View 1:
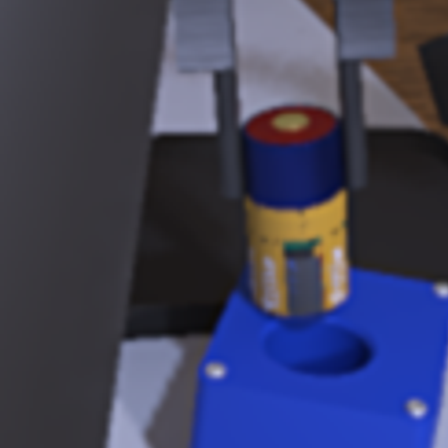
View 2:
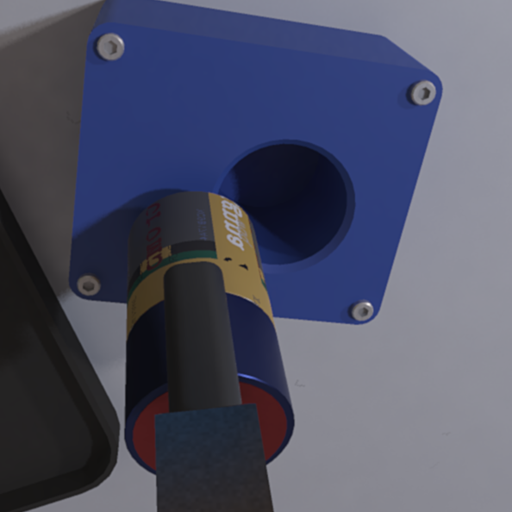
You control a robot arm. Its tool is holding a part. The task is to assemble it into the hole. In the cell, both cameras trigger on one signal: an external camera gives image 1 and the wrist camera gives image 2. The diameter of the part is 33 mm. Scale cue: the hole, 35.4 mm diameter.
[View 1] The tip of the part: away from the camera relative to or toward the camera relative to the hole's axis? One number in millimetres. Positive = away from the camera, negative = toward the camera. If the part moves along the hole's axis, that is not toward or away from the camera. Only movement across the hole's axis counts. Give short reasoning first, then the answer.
View 1: leading end at (301, 290), hole at (318, 343)
View 2: leading end at (192, 243), hole at (282, 209)
Let g be the gap along the axis, d the offset away from view 1's camera, and s the offset to the right in view 1
s ≈ -7.7 mm
In view 1 it looks 16.2 mm out along the axis: 0.87 g + 0.5 d = 16.2
In view 2 it looks -25.1 mm across the axis (right is positive): -0.93 d + 0.38 s = -25.1
Solving: g = 4.9 mm, d = 23.8 mm
Final answer: 23.8

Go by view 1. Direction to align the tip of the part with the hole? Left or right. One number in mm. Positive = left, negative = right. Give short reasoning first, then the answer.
Leading end at (301, 290), hole at (318, 343)
Gap along the axis ≈ 5.0 mm
Pushed straight in, it lands at (299, 304)
Its miss has a component of 23.1 px left
Scale that way ≈ 2.99 px/mm
Offset = 23.1 / 2.99 = 7.7 mm
Final answer: -7.7

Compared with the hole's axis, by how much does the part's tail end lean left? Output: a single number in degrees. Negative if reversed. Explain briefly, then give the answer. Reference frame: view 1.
Leading end at (301, 290)
50 mm back along its center line: (292, 154)
If it were straight, that would be at (318, 154)
The difference has a component of 25.3 px left
At about 2.99 px/mm, that's 25.3 / 2.99 = 8.5 mm
Its tail end leans asin(8.5 / 50) = 10° that way, so its leading end points right
Final answer: 10

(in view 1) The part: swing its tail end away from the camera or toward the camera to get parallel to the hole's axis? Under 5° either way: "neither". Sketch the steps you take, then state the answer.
If it were straight, the part would be seen about 62° from end-on
It's seen about 61° from end-on
Its tail end leans 62 - 61 = 1° toward the camera, so its leading end points away from the camera
Final answer: neither
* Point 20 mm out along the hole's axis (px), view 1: (325, 287)
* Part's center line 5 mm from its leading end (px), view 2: (193, 255)
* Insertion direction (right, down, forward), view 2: [-0.10, -0.44, 0.89]
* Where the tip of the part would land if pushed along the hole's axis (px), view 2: (191, 235)

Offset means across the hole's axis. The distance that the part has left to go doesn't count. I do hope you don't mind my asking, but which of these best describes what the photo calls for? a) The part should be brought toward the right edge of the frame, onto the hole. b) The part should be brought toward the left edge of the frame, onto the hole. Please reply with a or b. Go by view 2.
a
